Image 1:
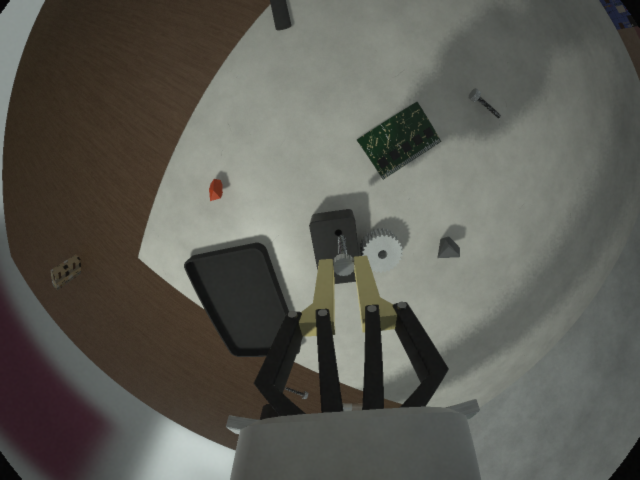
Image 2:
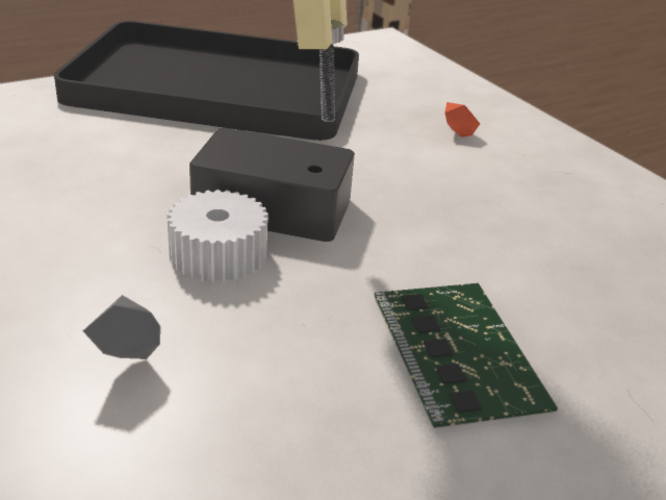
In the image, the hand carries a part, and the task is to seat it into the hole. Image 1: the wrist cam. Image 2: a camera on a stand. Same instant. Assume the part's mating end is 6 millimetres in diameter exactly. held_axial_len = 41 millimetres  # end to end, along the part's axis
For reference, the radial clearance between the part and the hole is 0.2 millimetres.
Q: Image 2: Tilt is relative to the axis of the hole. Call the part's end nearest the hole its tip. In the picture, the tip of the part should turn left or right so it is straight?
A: left

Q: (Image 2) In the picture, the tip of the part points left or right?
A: right

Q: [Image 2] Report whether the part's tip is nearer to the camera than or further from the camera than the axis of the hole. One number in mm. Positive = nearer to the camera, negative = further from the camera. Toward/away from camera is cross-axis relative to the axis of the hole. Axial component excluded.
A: 4

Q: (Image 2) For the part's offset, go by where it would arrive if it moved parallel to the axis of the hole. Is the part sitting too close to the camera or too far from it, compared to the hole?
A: Too close
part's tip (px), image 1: (341, 238)
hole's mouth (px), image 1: (338, 232)
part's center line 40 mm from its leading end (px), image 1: (343, 266)
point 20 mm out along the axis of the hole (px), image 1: (339, 241)
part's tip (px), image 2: (328, 119)
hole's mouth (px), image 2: (315, 168)
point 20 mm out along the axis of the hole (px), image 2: (317, 128)
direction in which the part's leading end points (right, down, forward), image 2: [0.02, 0.84, 0.54]
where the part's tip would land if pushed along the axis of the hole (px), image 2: (324, 173)
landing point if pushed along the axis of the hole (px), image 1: (340, 227)

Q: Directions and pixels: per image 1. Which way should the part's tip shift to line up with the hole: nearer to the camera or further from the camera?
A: further

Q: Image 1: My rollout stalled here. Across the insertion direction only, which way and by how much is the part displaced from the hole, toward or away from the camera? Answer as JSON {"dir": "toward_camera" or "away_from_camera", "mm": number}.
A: {"dir": "toward_camera", "mm": 5}

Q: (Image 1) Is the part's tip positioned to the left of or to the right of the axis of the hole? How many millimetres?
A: right, 2 mm

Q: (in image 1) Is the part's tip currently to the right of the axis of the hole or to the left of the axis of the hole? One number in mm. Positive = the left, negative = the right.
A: -2
